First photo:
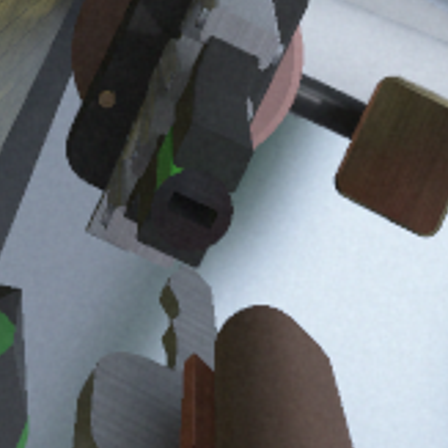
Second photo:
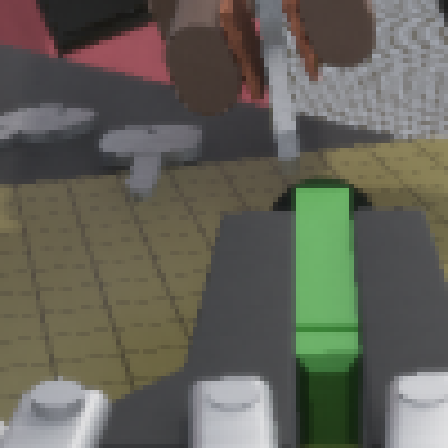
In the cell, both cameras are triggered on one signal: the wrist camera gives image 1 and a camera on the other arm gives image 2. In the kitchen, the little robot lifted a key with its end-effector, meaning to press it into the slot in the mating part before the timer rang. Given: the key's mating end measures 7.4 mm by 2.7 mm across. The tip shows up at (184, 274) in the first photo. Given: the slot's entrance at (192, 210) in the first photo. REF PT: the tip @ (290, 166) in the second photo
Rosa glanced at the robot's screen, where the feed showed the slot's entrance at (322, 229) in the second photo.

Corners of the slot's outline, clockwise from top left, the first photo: (174, 190), (218, 211), (209, 229), (165, 208)
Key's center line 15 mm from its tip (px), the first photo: (187, 323)
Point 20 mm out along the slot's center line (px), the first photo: (193, 250)
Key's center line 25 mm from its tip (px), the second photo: (280, 91)
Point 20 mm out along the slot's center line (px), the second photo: (321, 165)
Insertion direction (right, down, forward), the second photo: [0.03, 0.28, -0.96]
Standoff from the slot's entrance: 19 mm
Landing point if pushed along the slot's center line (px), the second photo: (289, 227)
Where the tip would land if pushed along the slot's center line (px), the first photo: (183, 233)

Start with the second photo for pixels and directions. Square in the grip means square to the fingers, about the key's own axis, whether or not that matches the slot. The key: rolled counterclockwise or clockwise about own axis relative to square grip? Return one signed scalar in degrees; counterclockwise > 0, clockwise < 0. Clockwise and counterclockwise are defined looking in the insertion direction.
+14.4

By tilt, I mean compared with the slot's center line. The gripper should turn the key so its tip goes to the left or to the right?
So the tip goes to the left.

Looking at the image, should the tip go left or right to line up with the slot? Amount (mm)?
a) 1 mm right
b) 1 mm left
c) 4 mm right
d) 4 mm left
c

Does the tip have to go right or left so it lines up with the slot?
Right

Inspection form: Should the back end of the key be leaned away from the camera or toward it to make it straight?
The back end should be leaned 3.4° away from the camera.

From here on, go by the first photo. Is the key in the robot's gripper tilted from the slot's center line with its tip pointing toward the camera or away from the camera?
Toward

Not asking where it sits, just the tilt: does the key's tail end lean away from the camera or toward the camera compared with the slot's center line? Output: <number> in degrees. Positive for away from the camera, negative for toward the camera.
+4.8
